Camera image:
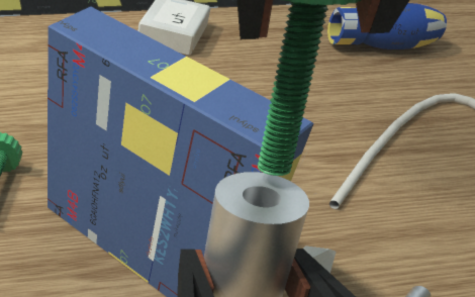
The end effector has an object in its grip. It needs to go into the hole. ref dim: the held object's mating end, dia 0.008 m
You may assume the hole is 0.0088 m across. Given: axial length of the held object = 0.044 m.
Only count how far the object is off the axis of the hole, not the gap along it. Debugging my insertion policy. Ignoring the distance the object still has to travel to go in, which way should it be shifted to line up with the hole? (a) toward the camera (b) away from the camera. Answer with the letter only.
a
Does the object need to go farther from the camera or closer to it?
Closer to the camera, by 7.5 mm.
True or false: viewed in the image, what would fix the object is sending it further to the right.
False
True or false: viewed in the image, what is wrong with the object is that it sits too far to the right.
True
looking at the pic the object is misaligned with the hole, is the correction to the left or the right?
to the left
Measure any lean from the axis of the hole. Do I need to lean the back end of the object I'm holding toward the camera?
Yes.
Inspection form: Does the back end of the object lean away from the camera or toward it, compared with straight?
The back end leans 7° away from the camera.
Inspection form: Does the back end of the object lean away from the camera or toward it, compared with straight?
The back end leans 7° away from the camera.
